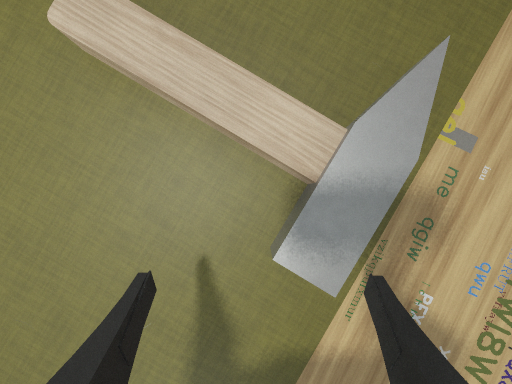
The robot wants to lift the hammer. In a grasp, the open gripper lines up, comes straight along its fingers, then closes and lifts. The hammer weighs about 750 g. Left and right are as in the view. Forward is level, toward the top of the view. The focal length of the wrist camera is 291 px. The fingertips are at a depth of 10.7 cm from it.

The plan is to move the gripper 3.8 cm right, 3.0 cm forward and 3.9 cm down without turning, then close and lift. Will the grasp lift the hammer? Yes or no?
Yes

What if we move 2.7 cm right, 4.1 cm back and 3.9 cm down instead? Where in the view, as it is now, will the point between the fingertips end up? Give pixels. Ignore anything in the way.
[313, 341]

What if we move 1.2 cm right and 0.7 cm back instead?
[293, 302]
